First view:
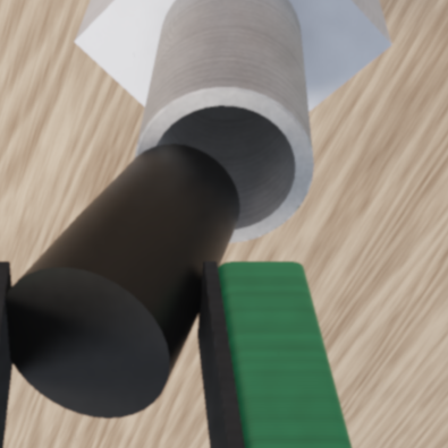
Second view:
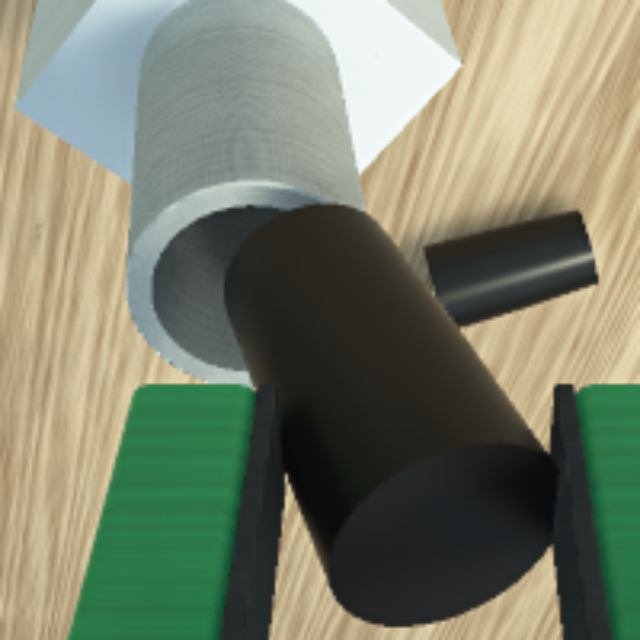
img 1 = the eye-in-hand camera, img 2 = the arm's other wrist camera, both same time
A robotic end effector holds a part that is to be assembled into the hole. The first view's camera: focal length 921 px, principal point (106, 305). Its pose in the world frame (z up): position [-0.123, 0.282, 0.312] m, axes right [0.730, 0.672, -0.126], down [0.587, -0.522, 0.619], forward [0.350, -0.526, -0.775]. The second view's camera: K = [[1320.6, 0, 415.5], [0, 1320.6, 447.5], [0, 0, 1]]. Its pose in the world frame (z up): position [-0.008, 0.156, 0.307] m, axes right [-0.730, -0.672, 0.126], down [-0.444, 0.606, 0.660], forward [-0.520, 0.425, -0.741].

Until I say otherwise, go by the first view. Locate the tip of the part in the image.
(179, 201)
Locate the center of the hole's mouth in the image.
(222, 170)
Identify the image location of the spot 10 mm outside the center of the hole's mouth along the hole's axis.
(220, 202)
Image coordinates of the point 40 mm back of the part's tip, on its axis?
(90, 334)
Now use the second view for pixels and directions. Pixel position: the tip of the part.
(310, 280)
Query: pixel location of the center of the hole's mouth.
(253, 292)
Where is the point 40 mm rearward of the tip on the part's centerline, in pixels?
(438, 518)
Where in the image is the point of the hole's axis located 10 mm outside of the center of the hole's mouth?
(256, 342)
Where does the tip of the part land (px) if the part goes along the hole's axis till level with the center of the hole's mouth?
(308, 260)
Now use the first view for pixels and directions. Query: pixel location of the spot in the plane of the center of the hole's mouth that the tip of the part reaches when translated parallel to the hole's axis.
(181, 188)
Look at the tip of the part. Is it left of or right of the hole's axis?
Left
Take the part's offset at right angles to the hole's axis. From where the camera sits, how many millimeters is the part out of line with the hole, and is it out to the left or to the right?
6.8 mm, to the left
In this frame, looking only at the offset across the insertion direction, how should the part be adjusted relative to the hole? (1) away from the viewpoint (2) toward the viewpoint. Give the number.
2
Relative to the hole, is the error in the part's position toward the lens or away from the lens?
Away from the lens
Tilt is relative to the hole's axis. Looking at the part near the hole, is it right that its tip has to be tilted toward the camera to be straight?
Yes
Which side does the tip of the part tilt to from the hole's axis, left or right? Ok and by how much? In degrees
Right, 14°
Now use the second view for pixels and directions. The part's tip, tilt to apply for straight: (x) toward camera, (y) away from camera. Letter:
y
